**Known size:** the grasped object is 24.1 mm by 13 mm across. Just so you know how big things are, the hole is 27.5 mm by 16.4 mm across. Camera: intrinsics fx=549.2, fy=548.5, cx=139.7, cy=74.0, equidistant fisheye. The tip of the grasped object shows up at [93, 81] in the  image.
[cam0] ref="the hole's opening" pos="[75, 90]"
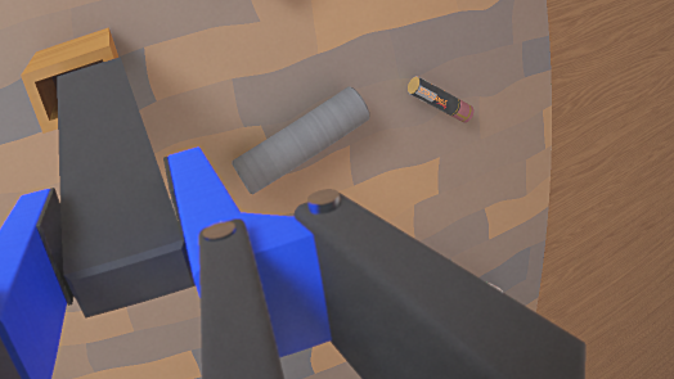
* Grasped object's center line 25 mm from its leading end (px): [98, 109]
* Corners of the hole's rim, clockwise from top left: [34, 82], [102, 59], [116, 99], [49, 121]
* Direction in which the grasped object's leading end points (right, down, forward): [-0.15, -0.35, 0.92]
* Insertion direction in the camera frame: [-0.06, -0.23, 0.97]
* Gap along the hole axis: 0.0051 m
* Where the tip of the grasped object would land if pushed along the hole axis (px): [94, 78]
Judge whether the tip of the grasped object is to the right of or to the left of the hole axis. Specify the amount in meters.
0.0072 m right
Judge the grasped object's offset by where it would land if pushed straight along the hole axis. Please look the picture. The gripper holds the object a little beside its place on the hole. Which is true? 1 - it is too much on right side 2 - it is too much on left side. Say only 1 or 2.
1
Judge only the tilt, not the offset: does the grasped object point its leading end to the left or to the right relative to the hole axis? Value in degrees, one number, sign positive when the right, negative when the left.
-5
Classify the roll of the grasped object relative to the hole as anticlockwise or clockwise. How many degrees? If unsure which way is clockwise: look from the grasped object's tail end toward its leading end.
2 degrees clockwise
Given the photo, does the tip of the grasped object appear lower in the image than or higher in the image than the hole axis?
Higher
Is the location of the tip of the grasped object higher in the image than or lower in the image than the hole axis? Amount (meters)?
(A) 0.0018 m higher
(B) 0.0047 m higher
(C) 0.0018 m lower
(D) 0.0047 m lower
B
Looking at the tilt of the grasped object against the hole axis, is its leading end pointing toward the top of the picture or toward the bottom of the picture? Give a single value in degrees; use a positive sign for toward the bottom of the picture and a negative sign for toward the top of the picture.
-8
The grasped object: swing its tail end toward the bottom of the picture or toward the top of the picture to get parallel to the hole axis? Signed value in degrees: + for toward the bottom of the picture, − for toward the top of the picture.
-8
